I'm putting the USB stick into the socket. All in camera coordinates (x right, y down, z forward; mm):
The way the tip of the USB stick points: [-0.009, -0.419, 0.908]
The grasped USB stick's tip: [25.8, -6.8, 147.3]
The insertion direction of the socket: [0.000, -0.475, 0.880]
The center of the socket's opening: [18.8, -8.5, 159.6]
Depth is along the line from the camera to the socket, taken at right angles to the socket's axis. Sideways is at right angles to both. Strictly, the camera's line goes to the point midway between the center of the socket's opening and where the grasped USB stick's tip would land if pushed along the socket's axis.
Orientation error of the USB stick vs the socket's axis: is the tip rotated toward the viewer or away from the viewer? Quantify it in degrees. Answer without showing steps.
3° away
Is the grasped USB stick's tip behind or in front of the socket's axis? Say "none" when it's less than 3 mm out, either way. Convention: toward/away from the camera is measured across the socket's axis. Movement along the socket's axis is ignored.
none
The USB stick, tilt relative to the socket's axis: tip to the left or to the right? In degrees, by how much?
2° left
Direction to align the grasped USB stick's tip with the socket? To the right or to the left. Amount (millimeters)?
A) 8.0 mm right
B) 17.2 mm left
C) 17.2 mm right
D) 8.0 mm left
D
